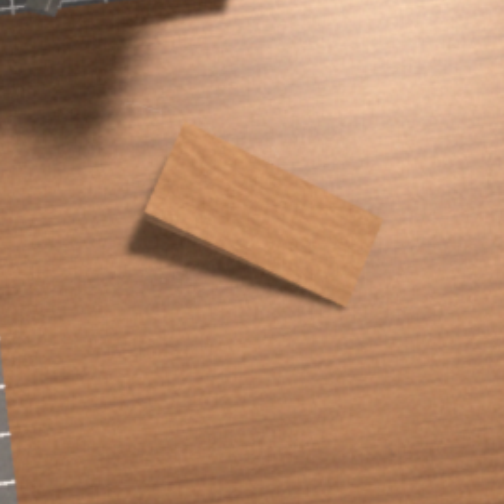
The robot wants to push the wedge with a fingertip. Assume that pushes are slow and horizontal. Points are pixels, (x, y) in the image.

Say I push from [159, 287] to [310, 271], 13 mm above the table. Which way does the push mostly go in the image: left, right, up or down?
right

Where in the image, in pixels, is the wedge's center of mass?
[237, 204]

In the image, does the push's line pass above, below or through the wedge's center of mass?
Below it

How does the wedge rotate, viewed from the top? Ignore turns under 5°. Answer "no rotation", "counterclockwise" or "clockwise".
counterclockwise
